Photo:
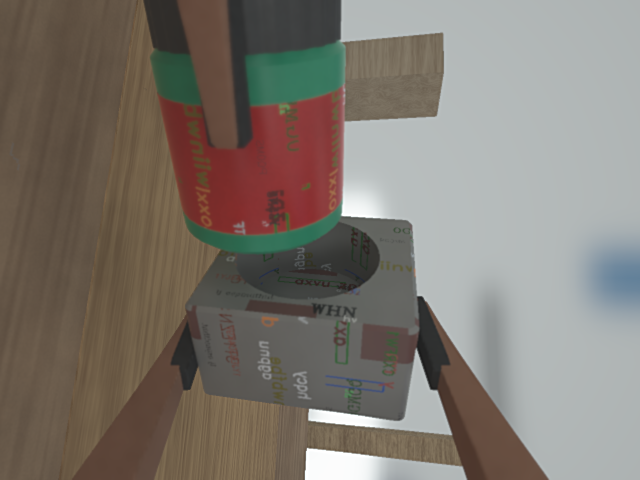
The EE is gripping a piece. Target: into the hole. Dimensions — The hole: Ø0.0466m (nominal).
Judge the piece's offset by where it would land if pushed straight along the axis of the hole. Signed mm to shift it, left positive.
-12.3 mm

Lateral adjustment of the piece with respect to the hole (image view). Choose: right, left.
Right

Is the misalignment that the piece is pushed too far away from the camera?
No

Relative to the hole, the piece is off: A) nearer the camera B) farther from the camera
A

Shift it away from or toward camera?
Away
